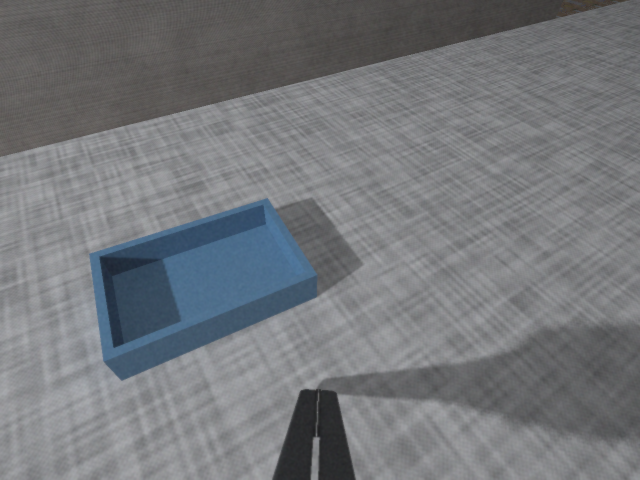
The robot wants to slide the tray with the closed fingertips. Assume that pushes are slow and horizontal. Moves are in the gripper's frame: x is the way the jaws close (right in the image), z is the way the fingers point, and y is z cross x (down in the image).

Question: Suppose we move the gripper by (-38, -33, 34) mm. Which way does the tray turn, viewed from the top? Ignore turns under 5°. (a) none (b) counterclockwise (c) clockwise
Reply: b
